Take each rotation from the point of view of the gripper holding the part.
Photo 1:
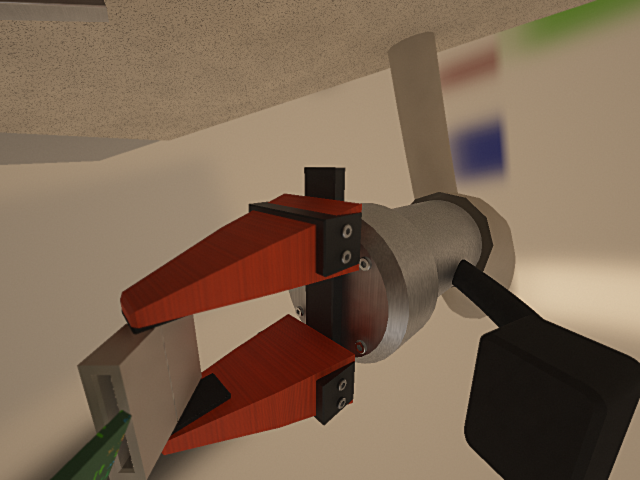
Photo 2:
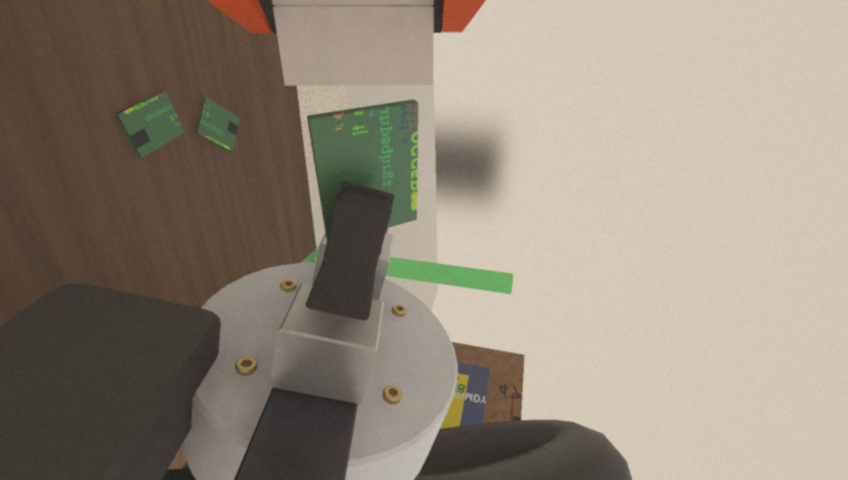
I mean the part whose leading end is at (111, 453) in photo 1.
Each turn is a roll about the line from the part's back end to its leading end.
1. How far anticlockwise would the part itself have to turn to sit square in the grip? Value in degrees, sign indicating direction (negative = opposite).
28
